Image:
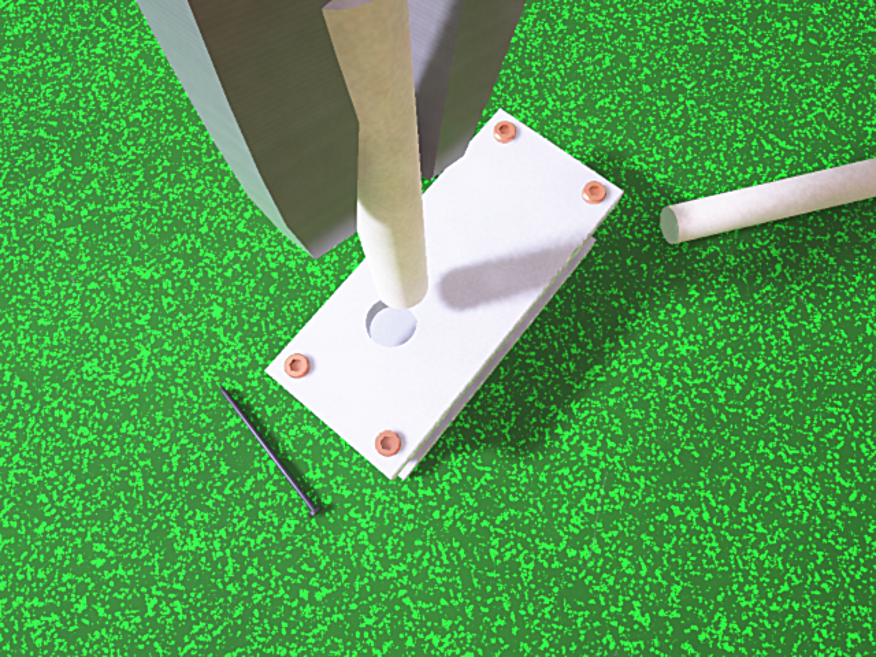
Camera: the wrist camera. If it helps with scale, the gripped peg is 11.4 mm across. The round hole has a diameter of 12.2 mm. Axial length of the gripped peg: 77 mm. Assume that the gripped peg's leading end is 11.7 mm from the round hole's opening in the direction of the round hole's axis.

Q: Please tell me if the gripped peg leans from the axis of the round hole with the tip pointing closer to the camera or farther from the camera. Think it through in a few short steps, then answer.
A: Tip at [402, 284]
50 mm back along its center line: [375, 145]
If it were straight, that would be at [367, 159]
The difference has a component of 10.1 px farther from the camera
At about 6.67 px/mm, that's 10.1 / 6.67 = 1.5 mm
Its upper end leans asin(1.5 / 50) = 2° that way, so its tip points closer to the camera
Answer: closer
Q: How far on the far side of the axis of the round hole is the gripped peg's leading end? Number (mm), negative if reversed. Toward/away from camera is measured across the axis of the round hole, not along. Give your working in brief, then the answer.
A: Tip at [402, 284], round hole at [391, 322]
Gap along the axis ≈ 11.7 mm
Pushed straight in, it lands at [407, 300]
Its miss has a component of 14.9 px farther from the camera
Scale that way ≈ 4.05 px/mm
Offset = 14.9 / 4.05 = 3.7 mm
Answer: 3.7
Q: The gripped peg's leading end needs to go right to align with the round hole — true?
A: no
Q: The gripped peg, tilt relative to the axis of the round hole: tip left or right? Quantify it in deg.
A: left, 2 deg
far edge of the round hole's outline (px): [383, 298]
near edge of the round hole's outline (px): [399, 345]
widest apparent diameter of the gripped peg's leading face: 52 px
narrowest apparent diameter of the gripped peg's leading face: 48 px
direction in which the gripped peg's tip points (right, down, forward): [0.01, 0.29, 0.96]
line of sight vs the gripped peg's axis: 22 deg
